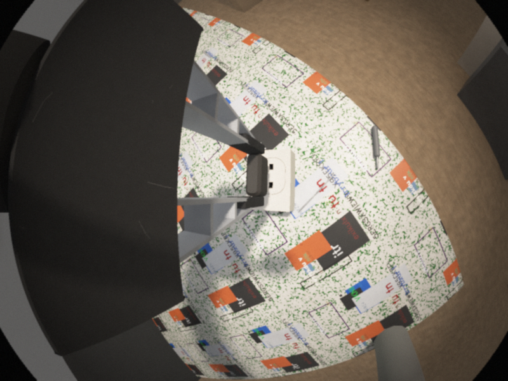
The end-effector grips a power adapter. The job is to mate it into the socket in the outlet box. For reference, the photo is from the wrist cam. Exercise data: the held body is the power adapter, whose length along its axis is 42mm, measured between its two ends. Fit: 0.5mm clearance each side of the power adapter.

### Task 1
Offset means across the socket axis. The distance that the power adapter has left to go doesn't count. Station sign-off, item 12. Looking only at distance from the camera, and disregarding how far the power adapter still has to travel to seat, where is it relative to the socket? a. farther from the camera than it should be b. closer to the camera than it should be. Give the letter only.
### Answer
b
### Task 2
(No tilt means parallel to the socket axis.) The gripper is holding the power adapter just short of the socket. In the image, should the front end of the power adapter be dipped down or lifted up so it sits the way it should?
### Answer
up
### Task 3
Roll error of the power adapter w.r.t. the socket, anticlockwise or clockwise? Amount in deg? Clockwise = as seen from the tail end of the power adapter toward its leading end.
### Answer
anticlockwise, 1°
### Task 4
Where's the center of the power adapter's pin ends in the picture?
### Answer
[267, 179]
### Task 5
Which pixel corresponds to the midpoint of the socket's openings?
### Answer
[271, 175]
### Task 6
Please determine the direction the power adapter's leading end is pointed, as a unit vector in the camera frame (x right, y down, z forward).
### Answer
[0.39, 0.07, 0.92]
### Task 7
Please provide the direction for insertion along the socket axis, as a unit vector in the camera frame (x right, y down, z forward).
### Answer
[0.40, 0.03, 0.91]
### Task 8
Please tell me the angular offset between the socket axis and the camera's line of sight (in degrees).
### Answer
20°
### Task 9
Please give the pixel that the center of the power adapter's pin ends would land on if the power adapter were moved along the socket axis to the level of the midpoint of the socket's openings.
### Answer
[272, 180]
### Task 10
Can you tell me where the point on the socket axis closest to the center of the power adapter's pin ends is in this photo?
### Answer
[266, 174]
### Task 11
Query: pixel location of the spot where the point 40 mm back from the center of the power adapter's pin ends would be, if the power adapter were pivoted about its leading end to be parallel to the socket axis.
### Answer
[252, 175]
